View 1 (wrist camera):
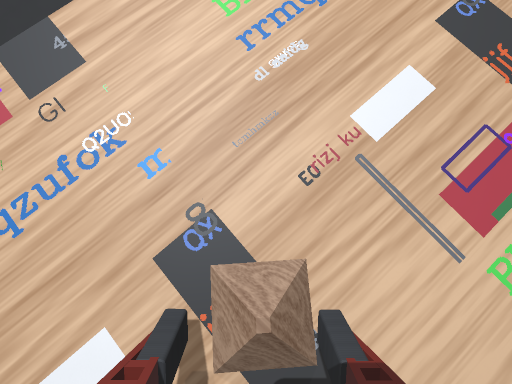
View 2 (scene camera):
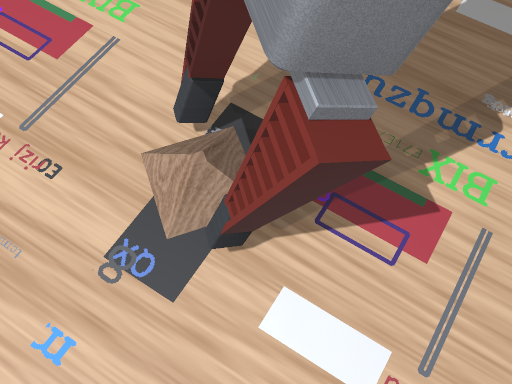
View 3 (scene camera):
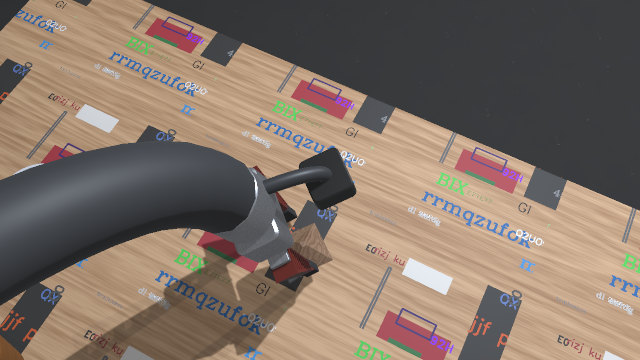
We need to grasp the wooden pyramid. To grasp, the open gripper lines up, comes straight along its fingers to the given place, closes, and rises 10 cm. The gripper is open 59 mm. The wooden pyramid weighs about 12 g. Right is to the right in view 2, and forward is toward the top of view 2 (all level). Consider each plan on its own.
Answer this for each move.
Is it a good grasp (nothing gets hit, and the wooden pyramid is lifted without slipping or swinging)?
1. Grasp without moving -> No
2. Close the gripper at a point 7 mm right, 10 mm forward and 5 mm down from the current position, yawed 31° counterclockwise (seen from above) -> No
